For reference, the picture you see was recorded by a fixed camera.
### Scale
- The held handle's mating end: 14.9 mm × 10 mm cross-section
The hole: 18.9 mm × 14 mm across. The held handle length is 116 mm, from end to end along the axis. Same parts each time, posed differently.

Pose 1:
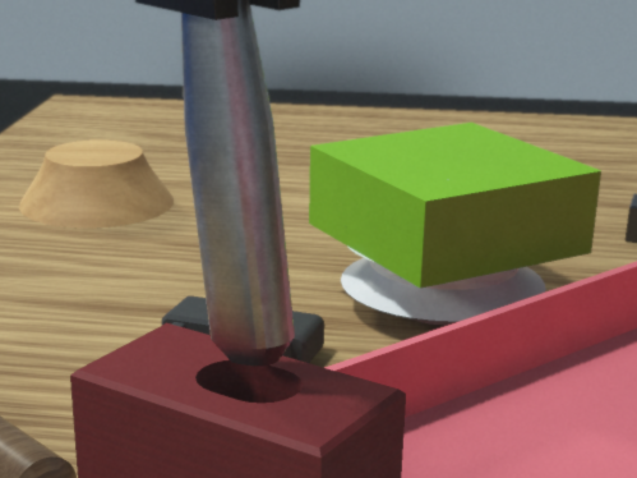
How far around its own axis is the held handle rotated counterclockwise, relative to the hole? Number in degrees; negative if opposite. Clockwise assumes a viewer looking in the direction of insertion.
1
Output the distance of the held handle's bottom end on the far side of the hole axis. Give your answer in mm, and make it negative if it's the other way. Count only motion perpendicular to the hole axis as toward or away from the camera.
2
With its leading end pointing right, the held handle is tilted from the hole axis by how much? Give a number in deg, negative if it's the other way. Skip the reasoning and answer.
6

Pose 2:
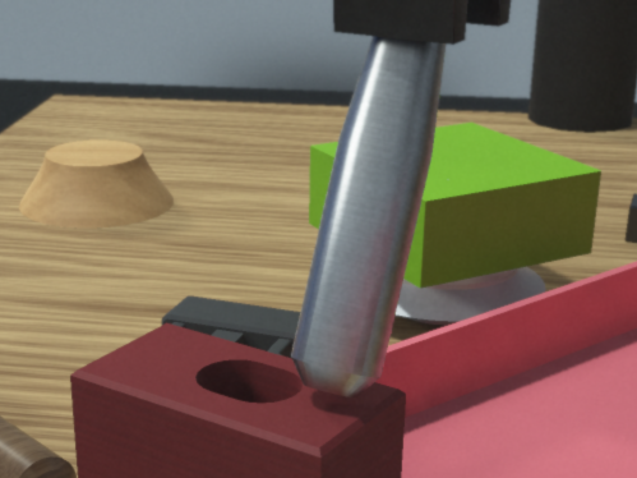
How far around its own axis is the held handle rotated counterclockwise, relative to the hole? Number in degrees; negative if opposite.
13
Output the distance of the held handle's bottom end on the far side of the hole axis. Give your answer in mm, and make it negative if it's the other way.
-9
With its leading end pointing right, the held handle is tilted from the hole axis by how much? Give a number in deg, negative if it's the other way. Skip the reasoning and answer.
-12

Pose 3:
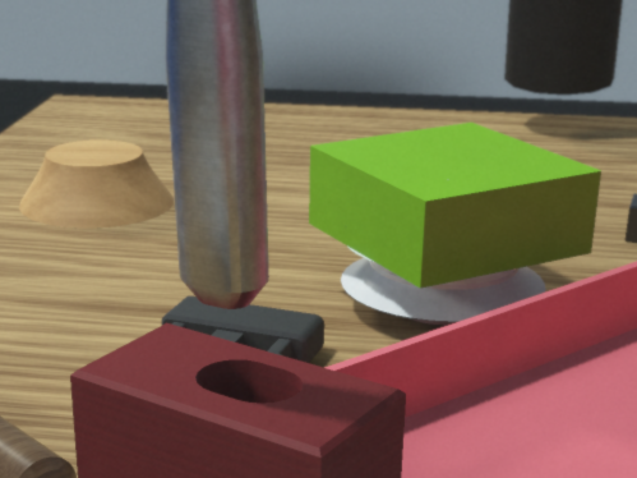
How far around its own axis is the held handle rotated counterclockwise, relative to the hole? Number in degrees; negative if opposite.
6
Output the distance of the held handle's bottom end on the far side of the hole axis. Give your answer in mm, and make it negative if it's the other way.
-3
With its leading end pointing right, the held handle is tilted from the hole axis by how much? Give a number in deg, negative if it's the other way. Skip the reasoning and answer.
2

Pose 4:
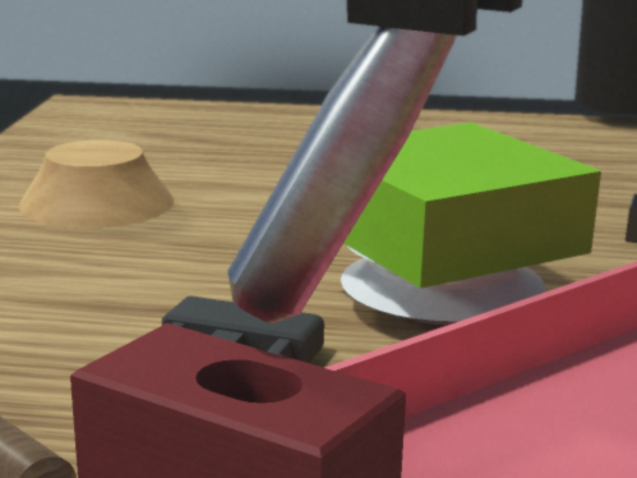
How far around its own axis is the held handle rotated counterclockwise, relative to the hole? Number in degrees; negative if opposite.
29
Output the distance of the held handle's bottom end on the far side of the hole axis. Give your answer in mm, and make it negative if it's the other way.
15
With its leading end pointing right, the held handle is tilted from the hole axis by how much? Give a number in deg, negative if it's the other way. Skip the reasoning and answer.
-28

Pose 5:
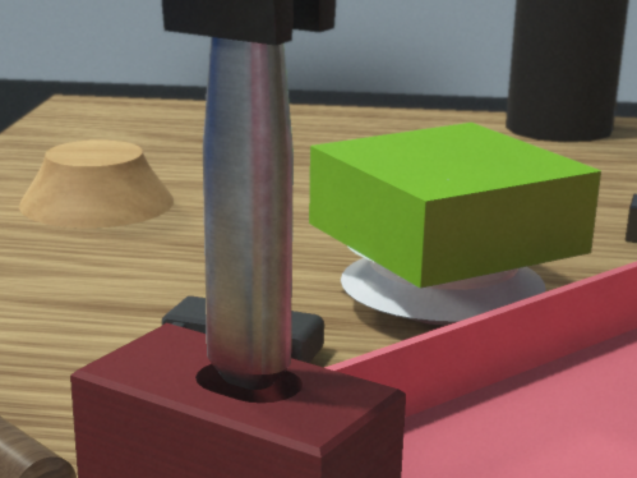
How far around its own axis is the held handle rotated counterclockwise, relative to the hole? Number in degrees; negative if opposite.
0
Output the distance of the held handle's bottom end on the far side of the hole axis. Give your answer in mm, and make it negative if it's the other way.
0
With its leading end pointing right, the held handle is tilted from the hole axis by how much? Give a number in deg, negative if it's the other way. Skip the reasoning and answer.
0

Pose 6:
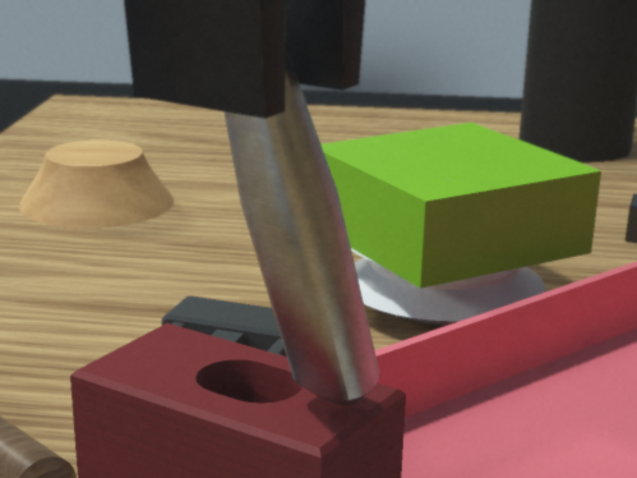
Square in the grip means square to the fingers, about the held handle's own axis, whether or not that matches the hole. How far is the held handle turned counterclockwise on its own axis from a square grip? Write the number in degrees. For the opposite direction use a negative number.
-5
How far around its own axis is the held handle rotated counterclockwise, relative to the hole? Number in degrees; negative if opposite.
-5
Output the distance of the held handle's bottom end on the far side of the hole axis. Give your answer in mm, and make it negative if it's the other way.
-9
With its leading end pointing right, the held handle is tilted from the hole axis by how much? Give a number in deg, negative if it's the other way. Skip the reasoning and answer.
12

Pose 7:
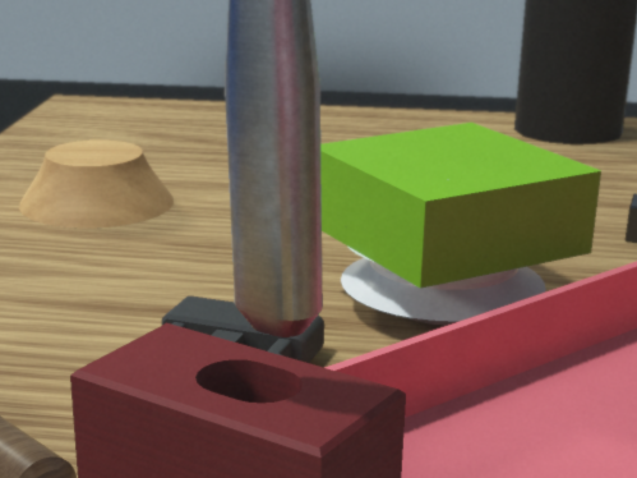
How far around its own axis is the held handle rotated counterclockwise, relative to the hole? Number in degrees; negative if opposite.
0
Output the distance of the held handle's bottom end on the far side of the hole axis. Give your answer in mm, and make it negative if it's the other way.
-3
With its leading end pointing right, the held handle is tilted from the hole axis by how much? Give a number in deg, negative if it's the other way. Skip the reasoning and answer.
2

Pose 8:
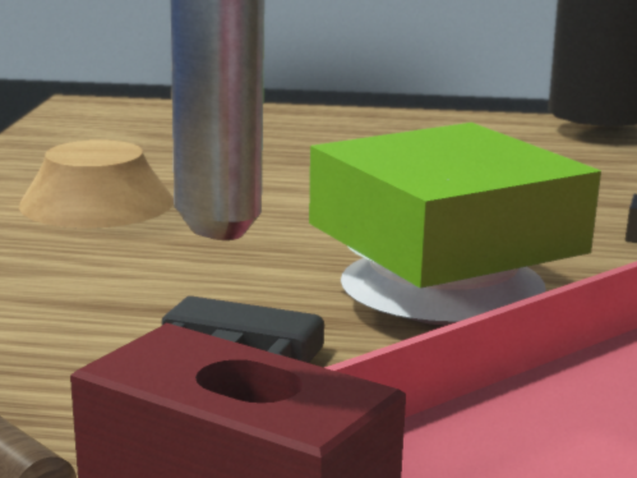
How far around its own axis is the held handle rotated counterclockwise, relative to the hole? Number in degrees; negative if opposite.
-3
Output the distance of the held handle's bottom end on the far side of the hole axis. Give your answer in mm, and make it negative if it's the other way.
1
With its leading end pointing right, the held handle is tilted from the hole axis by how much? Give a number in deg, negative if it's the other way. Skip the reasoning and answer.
-1
